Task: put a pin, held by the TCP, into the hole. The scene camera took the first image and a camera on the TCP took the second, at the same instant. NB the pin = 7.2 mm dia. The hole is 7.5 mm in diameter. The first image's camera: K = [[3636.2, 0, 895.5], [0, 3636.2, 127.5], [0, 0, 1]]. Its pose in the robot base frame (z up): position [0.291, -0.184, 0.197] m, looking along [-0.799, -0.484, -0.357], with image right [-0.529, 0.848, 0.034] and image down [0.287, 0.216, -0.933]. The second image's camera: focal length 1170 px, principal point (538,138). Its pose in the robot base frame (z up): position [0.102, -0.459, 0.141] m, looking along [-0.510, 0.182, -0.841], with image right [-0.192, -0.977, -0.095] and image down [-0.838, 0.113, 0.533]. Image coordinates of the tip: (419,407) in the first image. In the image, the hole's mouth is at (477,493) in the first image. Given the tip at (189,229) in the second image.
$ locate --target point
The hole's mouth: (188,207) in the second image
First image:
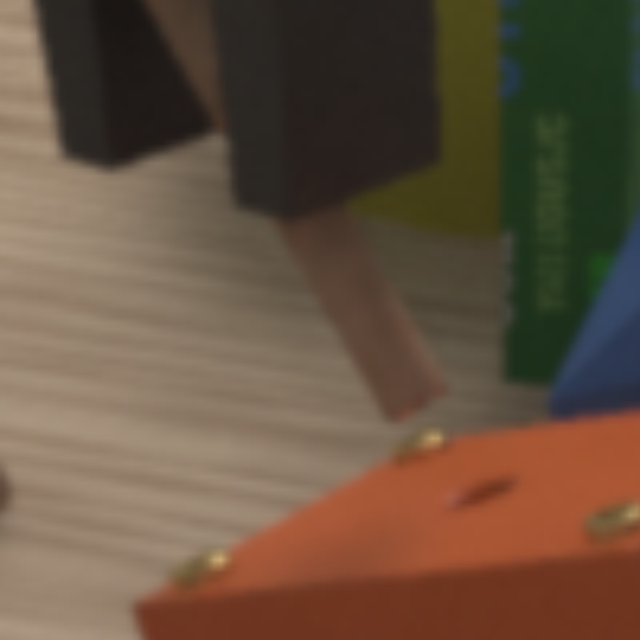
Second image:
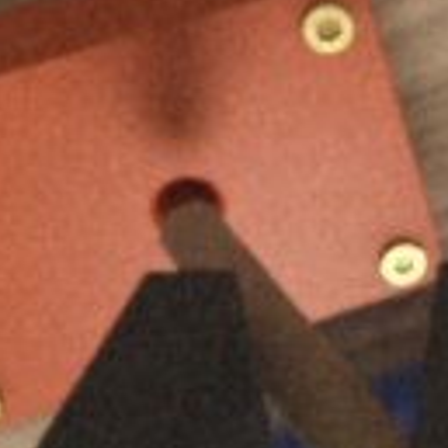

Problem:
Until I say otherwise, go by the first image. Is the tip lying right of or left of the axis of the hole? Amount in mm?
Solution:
Left, 3 mm
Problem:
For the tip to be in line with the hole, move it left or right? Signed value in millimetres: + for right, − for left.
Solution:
3
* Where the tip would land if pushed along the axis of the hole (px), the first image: (452,505)
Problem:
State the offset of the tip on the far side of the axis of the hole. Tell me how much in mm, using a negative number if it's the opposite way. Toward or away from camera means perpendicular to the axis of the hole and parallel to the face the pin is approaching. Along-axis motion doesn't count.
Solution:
-1
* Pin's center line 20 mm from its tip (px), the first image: (321,234)
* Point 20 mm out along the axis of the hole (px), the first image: (416,307)
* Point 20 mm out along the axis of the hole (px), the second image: (192,300)
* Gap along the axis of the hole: 10 mm
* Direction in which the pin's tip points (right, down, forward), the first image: [0.50, 0.86, -0.05]
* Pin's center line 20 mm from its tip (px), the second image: (254,312)
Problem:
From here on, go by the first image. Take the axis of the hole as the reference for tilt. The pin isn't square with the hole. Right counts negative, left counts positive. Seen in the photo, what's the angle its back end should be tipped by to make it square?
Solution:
-11°
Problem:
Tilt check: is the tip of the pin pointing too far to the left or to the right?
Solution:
right
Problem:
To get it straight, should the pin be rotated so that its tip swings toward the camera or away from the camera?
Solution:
Away from the camera
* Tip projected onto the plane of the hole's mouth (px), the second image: (187,184)
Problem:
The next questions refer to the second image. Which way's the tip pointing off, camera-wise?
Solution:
Away from the camera.
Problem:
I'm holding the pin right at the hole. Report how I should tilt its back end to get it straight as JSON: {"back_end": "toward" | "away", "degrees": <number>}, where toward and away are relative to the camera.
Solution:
{"back_end": "away", "degrees": 4}
